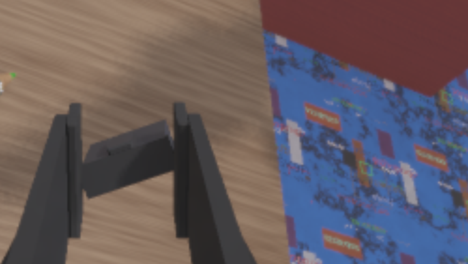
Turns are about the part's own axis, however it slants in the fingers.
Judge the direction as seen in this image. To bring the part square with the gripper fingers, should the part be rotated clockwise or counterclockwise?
clockwise
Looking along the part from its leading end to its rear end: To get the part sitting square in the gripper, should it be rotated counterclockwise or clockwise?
counterclockwise
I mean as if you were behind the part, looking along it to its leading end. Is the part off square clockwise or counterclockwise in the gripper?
counterclockwise
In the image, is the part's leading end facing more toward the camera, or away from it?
away
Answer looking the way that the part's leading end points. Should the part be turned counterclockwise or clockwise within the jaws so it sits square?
clockwise
